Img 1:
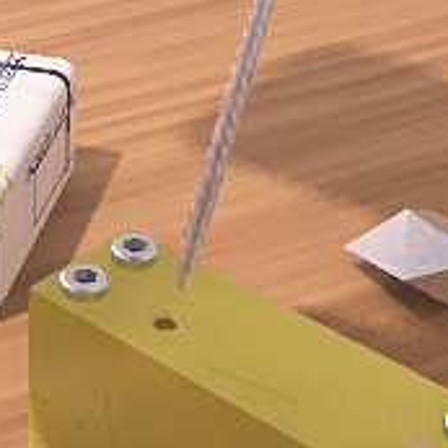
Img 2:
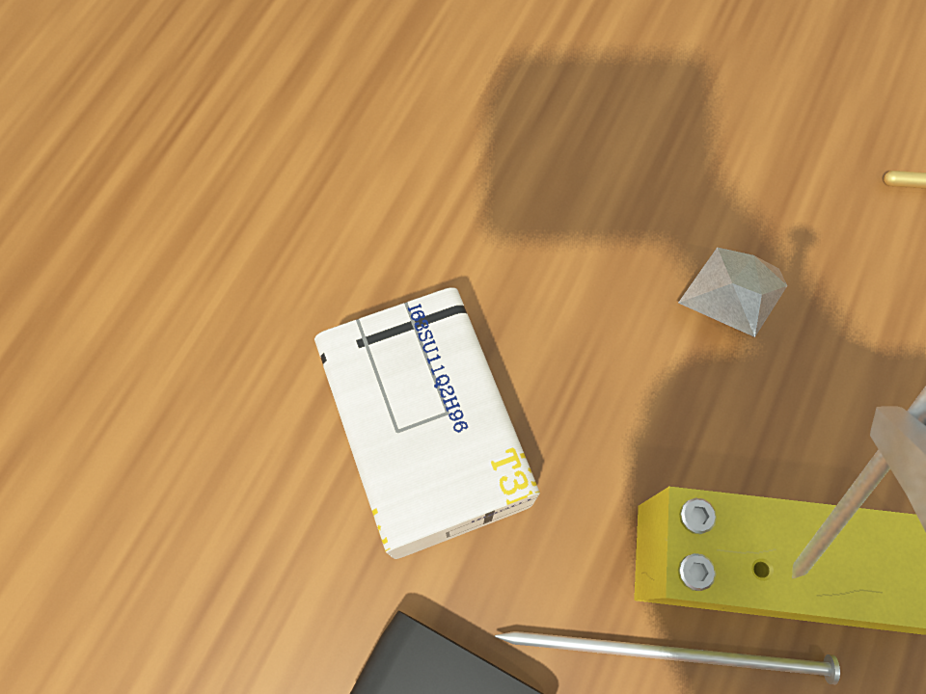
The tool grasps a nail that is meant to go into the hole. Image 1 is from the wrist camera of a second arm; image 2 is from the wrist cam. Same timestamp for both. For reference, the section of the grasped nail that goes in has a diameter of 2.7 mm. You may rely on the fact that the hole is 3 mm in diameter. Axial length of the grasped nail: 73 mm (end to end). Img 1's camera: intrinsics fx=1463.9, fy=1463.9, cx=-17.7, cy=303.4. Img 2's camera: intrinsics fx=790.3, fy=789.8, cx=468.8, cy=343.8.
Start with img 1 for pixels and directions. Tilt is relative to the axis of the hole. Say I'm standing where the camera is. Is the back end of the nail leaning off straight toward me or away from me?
Away
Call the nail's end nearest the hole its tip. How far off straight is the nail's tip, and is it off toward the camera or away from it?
19°, toward the camera
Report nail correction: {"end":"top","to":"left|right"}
{"end":"top","to":"left"}
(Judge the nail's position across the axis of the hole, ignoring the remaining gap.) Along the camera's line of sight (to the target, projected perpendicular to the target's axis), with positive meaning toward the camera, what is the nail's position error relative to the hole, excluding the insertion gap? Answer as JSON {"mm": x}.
{"mm": 2.9}
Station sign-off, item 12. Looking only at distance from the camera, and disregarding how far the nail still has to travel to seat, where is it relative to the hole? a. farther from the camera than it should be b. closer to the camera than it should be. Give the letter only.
b
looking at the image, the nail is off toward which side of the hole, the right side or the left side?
the right side
